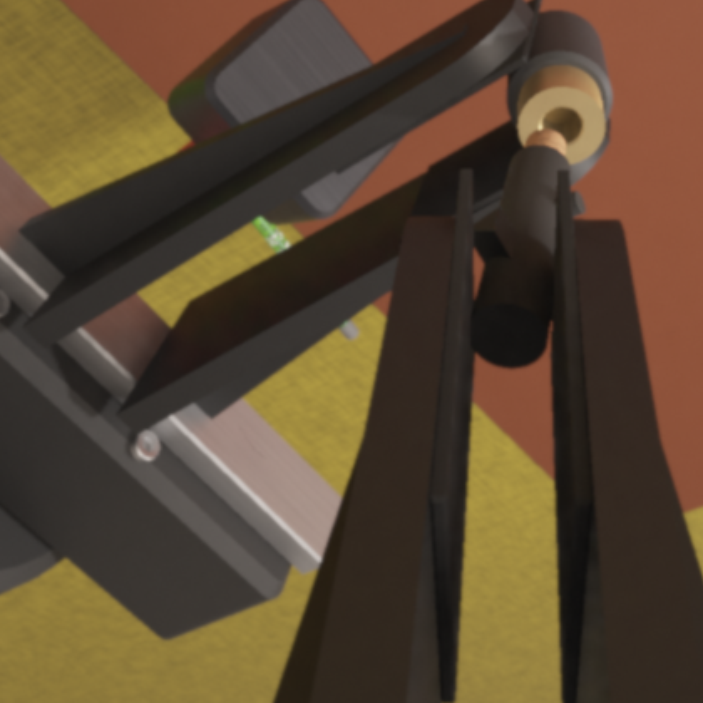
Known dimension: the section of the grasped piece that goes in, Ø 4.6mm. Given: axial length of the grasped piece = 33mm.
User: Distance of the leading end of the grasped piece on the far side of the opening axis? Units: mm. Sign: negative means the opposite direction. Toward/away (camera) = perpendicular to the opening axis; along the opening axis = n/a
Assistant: -1.1

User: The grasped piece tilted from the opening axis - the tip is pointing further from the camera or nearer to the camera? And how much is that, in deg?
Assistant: Nearer, 1 deg

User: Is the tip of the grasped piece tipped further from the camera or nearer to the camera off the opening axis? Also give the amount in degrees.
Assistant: Nearer, 1 deg

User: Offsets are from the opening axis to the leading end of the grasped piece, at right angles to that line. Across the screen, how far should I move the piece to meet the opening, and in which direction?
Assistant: 2.0 mm to the right

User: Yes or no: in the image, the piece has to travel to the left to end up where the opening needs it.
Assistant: No

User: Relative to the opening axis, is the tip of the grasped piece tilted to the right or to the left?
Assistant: Right

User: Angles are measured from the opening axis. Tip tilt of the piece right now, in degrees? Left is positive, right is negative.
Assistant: -7°

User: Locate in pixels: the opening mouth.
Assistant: (561, 126)

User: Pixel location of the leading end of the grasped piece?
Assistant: (545, 146)

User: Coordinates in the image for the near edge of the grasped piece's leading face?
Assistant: (544, 127)

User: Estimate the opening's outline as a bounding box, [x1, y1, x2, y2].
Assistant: [541, 108, 582, 145]

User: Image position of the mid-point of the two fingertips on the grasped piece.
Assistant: (513, 267)

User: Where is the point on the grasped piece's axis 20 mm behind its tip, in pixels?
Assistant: (525, 247)

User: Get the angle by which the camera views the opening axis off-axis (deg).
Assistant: 26 deg

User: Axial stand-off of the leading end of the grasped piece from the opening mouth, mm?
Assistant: 6.8 mm

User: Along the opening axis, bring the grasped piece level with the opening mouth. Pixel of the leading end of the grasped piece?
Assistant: (544, 119)

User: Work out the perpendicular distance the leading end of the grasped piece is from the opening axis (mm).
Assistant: 2.3 mm
